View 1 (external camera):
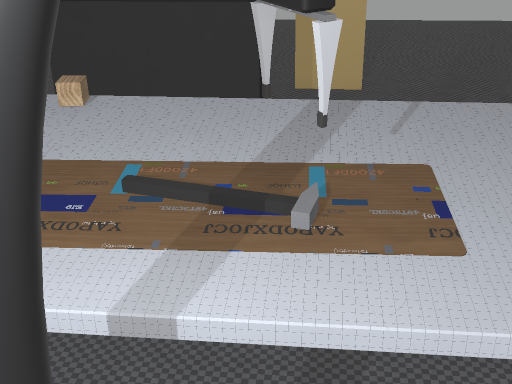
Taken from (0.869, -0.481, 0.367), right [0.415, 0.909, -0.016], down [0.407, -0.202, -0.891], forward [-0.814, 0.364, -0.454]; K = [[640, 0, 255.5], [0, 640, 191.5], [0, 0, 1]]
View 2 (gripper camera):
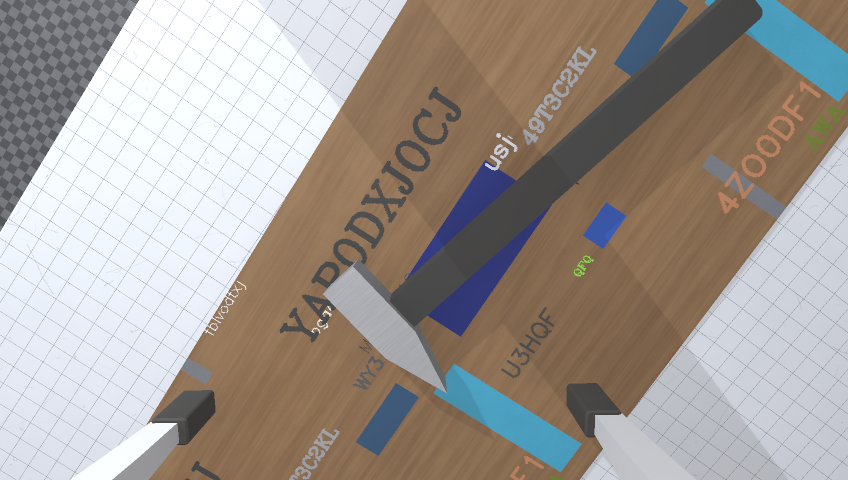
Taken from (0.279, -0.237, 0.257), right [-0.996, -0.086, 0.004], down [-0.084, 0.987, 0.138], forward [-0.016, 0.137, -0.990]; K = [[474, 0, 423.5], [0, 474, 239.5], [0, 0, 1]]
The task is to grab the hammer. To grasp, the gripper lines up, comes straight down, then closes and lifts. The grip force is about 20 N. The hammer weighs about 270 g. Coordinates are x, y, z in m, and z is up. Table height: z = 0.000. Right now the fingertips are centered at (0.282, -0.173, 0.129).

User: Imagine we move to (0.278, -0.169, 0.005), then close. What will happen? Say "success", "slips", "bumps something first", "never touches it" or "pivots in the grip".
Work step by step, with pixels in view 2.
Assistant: Open fingertips: (321, 302) and (505, 298)
Their height above the table: 0.005 m
Way in: clear.
The fingers overlap it by 0.016 m from their tips.
Width at the pads: 0.030 m
Once gripped, the pads press on it about 20° from head-on.
Weight: about 270 g
Center of mass: (411, 296), 0.012 m horizontally from the middle of where it's gripped
The pads can hold that.
Answer: success
